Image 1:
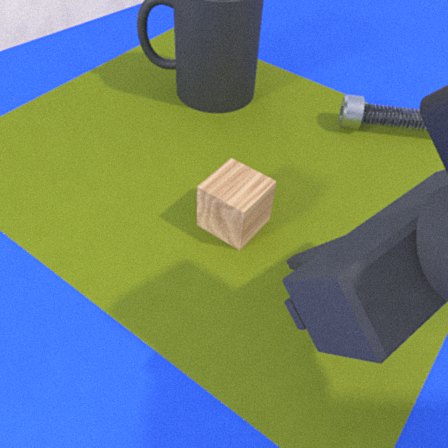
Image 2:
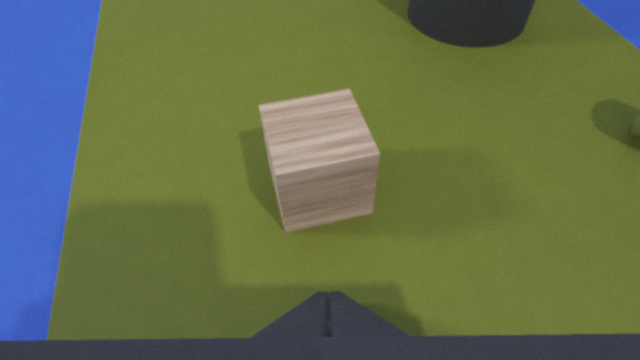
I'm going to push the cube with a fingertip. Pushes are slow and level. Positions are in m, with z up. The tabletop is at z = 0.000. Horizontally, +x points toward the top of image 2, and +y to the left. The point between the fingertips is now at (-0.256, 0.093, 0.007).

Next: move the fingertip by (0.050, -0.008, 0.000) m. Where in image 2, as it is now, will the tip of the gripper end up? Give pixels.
(345, 193)

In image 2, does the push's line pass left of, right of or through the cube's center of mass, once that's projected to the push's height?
Right of it

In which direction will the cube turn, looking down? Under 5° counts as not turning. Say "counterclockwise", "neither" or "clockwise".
counterclockwise

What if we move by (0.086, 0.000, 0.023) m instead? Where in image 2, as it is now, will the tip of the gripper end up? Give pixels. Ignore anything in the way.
(325, 102)
